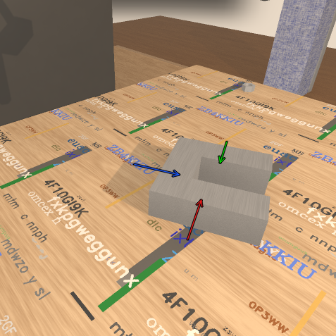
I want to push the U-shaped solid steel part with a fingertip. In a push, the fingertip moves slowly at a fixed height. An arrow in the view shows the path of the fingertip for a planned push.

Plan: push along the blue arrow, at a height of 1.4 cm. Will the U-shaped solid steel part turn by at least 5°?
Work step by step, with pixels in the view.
The push goes from (134, 164) to (178, 174).
In the view, it goes mostly right.
The center of mass is at (207, 182).
The push's line passes through the center of mass.
Pushing right, through the center of mass, slides it with almost no turn.
Answer: No
